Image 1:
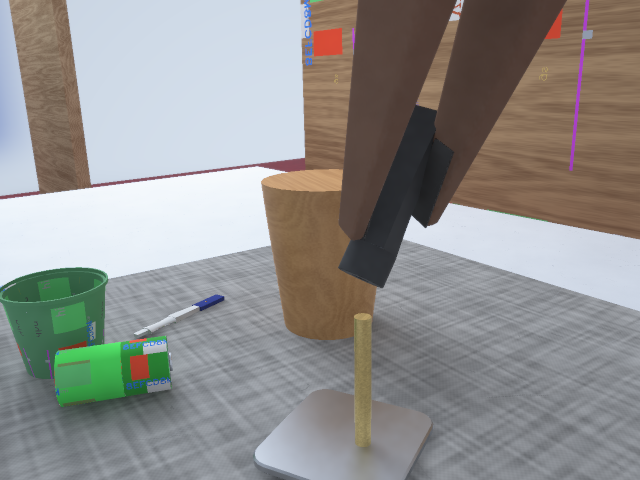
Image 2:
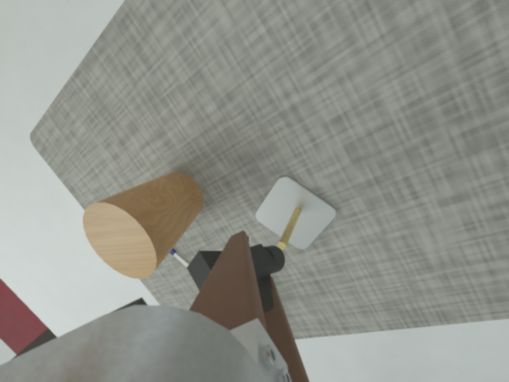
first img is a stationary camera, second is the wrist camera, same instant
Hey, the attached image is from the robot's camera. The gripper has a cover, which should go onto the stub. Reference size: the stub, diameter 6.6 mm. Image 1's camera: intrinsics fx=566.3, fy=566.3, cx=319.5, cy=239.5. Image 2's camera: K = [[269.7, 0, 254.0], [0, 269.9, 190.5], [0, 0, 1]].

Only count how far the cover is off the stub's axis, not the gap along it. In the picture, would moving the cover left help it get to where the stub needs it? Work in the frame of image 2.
No

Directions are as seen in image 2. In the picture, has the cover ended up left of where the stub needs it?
Yes

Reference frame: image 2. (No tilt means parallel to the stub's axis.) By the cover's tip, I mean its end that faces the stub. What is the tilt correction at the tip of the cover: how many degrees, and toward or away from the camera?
21° toward the camera

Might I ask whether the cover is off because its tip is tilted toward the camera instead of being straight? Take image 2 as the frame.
No

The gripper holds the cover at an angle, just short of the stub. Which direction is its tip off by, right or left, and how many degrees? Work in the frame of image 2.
Right, 26 degrees

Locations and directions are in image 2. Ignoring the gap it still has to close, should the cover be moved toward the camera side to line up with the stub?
Yes

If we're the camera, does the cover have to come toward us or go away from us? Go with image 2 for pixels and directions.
toward us
